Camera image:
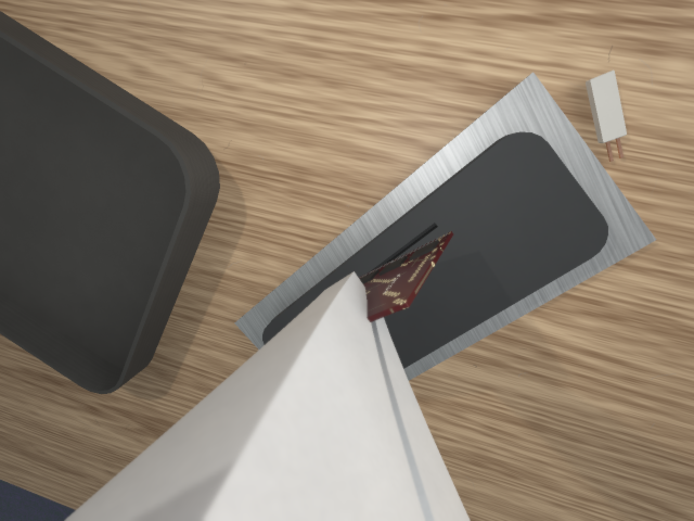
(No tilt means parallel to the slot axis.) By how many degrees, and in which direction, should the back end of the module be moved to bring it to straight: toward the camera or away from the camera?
7°, toward the camera
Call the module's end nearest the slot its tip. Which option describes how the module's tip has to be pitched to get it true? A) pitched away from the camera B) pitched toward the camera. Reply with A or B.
A
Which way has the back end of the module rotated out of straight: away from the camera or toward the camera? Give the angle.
Away from the camera, 7°
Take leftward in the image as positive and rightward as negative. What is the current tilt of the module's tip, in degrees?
-11°
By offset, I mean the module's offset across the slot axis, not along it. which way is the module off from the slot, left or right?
right
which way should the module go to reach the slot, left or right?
left
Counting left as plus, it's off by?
-3 mm
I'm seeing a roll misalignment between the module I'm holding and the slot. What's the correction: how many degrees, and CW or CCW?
7° CCW
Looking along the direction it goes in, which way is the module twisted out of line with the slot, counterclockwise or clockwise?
It's twisted 7° clockwise out of line.
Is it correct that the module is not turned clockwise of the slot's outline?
No
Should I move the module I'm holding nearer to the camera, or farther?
I should move it farther.
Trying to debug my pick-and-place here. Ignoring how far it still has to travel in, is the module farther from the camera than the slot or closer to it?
Closer
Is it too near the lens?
Yes
